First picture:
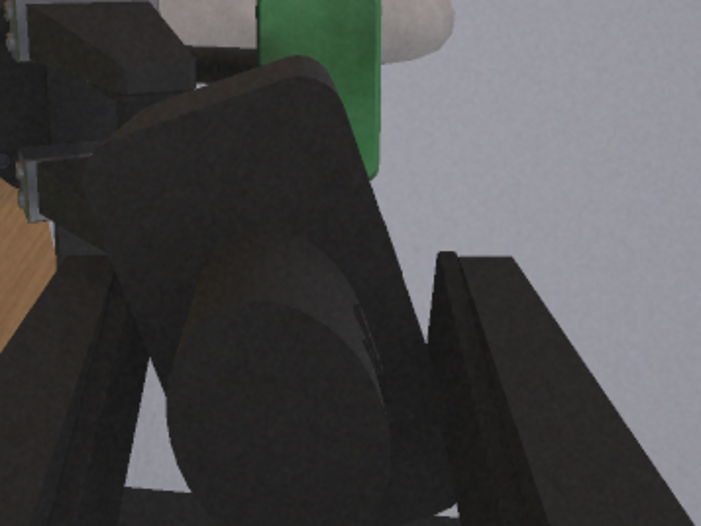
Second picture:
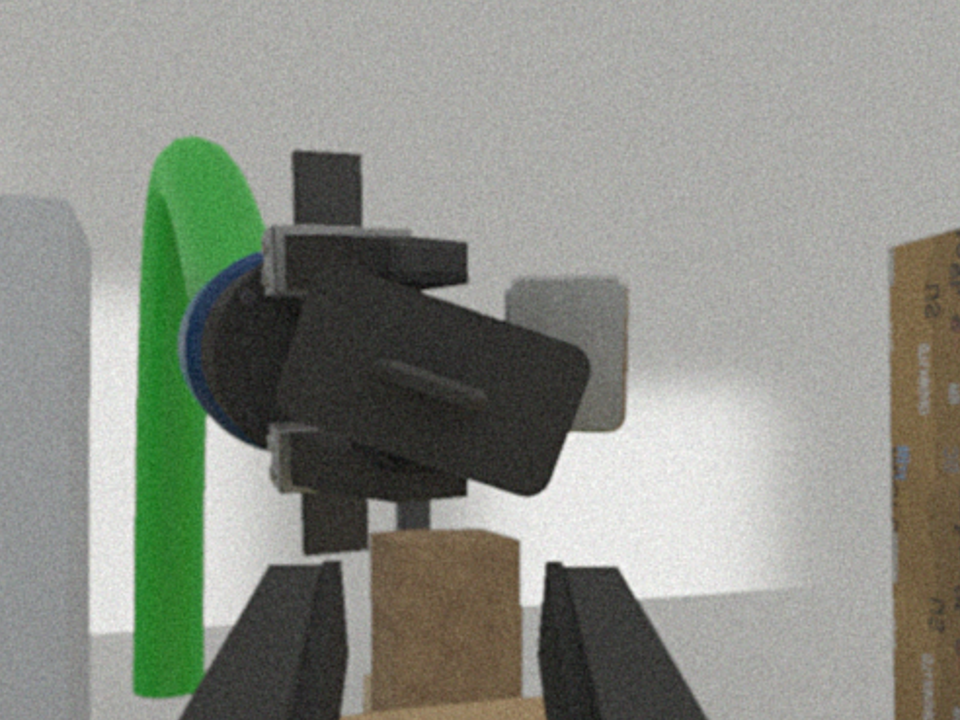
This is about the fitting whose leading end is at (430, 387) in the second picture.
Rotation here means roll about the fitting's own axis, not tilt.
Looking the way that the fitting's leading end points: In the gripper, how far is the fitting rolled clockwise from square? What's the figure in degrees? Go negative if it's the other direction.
-19
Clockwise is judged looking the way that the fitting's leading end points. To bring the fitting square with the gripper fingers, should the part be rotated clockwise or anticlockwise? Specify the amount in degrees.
19° clockwise
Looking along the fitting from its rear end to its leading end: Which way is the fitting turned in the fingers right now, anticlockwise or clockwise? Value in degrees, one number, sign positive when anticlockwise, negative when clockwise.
19
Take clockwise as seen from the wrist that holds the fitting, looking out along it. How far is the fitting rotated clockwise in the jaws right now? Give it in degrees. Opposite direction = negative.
-19
